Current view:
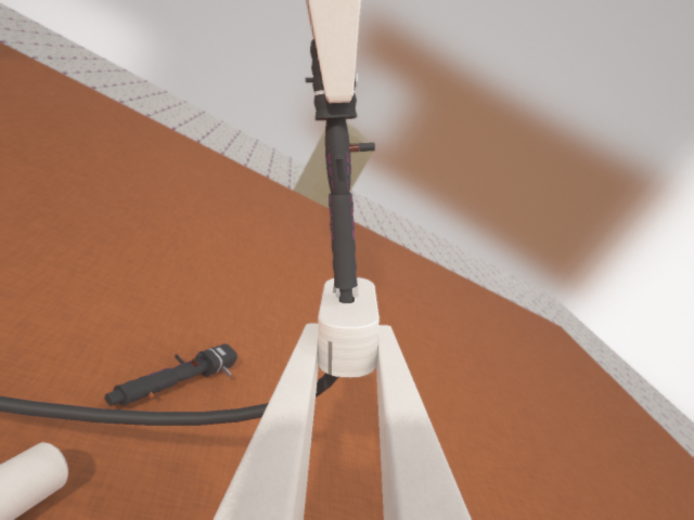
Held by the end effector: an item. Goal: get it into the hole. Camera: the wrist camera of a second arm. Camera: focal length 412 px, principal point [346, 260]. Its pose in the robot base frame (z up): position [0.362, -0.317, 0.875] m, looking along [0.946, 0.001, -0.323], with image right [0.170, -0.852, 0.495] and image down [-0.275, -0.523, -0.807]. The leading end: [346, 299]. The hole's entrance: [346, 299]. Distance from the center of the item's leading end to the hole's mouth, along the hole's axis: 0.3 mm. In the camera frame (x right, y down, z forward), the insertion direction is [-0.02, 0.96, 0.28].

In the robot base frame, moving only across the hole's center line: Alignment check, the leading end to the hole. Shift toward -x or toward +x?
+x
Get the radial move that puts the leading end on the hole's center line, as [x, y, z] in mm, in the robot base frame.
[1.4, 0.2, -0.1]
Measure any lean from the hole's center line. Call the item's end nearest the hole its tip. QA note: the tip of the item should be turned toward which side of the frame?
Left
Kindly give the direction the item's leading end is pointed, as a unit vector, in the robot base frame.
[-0.01, -0.55, -0.84]
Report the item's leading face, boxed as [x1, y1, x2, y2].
[340, 296, 353, 303]
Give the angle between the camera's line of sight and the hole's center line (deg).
68
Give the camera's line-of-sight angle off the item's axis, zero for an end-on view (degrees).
69
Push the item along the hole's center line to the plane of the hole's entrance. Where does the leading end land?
[346, 300]
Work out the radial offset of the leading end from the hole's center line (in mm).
1.4
